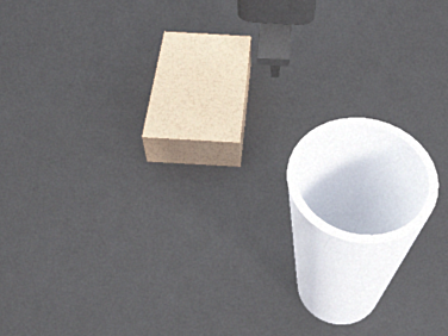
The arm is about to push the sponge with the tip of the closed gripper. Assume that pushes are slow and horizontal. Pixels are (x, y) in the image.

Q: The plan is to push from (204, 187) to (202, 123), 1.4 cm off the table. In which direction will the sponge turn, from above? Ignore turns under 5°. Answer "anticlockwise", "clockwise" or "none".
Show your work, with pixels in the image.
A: In the image, it goes mostly up.
The center of mass is at (201, 96).
The push's line passes through the center of mass.
Pushing up, through the center of mass, slides it with almost no turn.
Answer: none
